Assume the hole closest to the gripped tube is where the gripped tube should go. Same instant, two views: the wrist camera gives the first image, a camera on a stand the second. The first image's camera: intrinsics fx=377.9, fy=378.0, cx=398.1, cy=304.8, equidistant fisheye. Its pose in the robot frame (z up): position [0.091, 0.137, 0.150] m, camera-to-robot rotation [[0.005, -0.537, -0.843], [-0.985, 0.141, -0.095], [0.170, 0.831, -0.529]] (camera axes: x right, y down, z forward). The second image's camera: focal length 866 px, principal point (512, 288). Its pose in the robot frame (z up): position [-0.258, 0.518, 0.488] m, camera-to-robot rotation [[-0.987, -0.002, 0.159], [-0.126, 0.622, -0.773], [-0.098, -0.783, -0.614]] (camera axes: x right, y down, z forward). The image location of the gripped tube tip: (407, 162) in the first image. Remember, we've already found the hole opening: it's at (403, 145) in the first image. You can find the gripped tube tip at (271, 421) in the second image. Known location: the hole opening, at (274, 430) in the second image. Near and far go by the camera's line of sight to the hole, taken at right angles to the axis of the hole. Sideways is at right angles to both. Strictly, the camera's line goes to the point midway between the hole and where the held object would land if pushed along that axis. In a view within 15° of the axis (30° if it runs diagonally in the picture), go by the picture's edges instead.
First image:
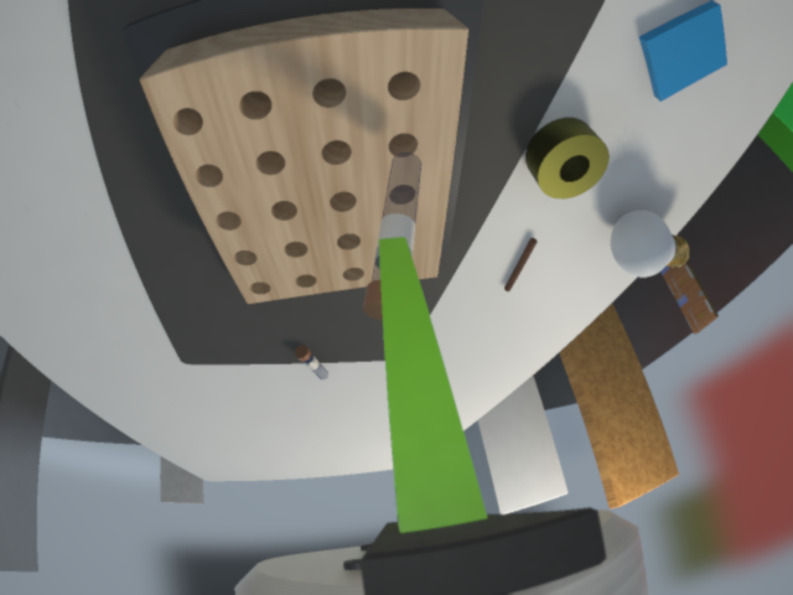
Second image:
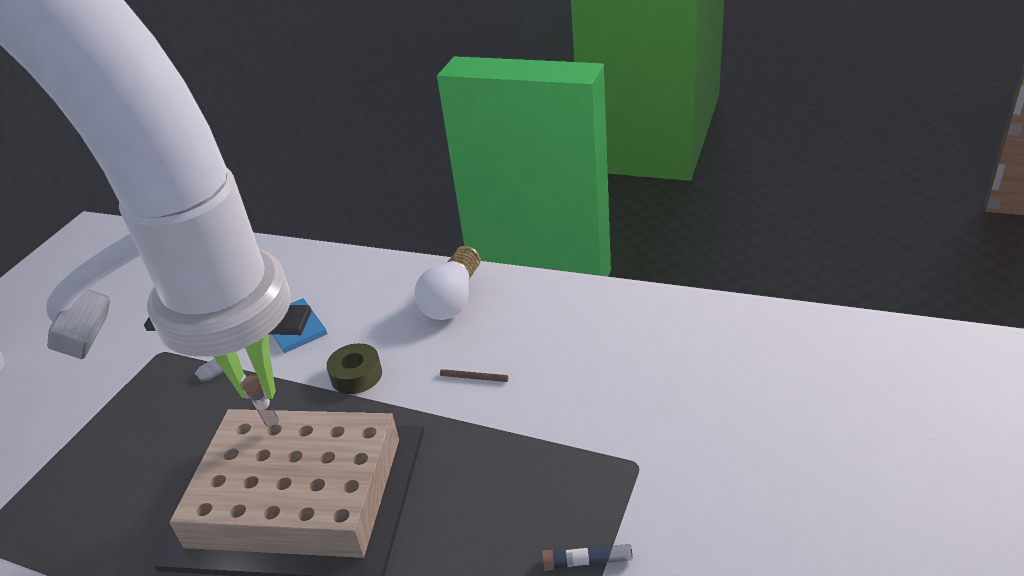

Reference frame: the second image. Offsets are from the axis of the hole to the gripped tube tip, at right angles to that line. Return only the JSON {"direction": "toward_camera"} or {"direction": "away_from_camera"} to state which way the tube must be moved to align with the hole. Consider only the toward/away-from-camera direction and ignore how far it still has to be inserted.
{"direction": "away_from_camera"}

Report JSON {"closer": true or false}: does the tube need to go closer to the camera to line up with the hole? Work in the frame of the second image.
{"closer": false}

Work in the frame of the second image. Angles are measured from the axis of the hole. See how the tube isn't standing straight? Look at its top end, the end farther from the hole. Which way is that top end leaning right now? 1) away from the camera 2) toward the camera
2

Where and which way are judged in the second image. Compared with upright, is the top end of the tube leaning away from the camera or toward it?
toward
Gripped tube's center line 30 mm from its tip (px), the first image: (397, 230)
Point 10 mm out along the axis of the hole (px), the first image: (408, 161)
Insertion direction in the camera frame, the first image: [-0.17, -0.83, 0.53]
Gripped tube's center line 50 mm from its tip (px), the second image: (254, 388)
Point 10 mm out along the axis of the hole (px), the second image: (270, 420)
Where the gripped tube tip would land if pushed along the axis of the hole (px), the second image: (275, 430)
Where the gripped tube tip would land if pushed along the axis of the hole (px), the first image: (402, 147)
